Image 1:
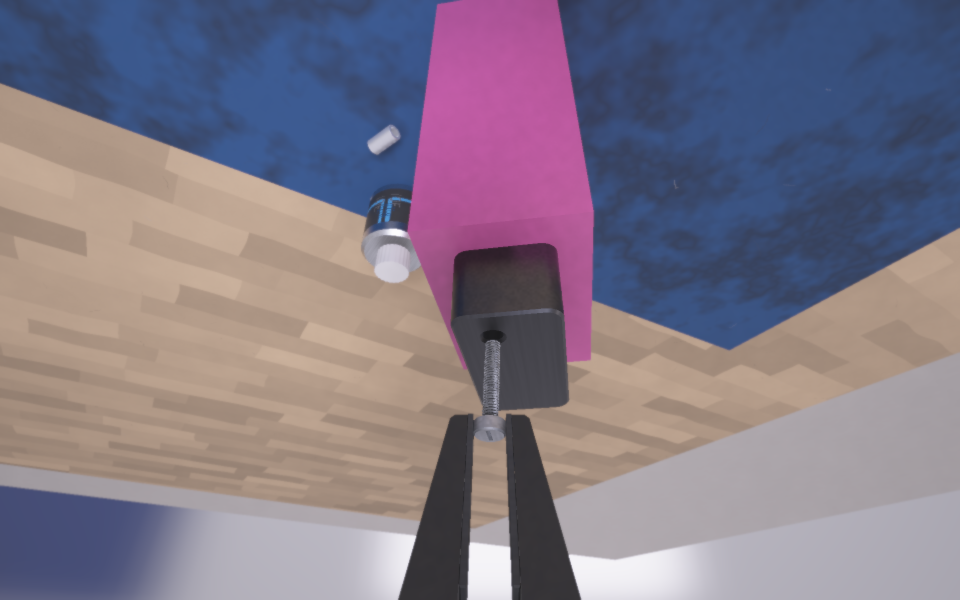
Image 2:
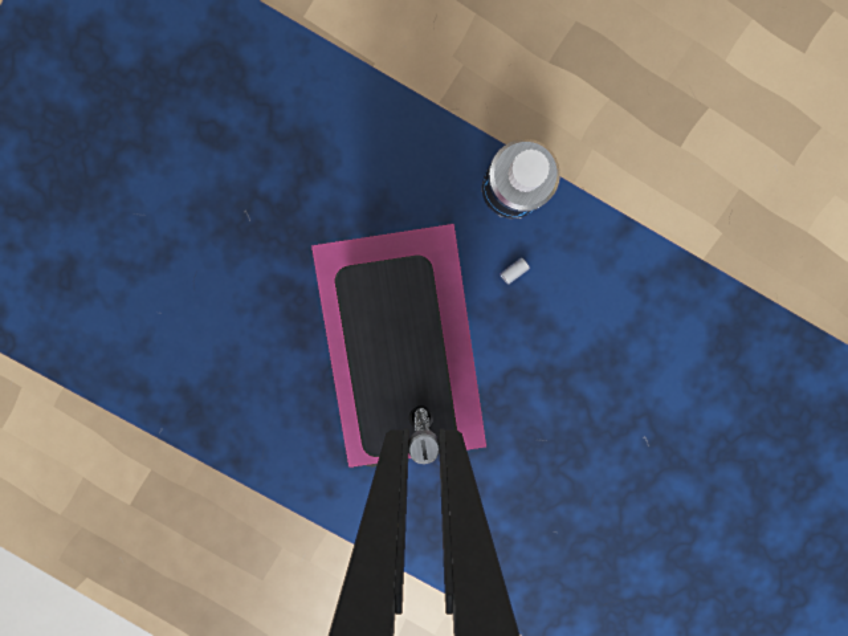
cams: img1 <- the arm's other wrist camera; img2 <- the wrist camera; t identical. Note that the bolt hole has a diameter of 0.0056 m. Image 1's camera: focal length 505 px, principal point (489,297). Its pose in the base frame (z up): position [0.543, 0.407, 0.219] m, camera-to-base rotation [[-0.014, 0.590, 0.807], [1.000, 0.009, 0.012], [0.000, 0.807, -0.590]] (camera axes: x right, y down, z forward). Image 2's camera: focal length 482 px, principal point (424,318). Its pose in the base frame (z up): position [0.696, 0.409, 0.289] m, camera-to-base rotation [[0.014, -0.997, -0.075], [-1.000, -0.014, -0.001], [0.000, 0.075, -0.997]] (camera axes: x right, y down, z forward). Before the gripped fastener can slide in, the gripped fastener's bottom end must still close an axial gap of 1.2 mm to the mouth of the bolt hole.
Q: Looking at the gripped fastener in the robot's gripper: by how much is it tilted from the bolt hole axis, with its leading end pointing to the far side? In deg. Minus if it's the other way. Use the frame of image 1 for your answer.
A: 3
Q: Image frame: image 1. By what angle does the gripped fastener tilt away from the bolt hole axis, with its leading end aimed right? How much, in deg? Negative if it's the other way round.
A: 2
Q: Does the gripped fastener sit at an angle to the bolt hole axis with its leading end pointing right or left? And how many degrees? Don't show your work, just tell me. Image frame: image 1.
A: right, 2°
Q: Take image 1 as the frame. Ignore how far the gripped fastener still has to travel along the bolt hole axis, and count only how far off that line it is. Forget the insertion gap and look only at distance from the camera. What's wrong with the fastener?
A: Too far from the camera.
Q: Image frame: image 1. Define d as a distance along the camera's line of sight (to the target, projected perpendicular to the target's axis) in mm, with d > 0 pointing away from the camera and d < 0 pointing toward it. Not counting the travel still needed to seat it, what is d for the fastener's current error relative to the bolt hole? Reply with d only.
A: 1
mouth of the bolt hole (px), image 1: (492,337)
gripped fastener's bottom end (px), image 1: (492,343)
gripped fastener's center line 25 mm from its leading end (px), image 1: (489,433)
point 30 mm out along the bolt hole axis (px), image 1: (493,450)
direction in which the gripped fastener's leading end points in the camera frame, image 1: [0.04, -0.77, 0.64]
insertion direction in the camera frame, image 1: [0.00, -0.81, 0.59]
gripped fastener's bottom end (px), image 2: (421,414)
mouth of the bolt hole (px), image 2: (421,417)
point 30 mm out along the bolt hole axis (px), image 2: (420,454)
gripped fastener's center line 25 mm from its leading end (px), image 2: (424,448)
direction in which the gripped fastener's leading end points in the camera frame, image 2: [-0.04, -0.13, 0.99]
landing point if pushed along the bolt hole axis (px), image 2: (421,413)
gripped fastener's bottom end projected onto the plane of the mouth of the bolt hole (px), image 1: (492,340)
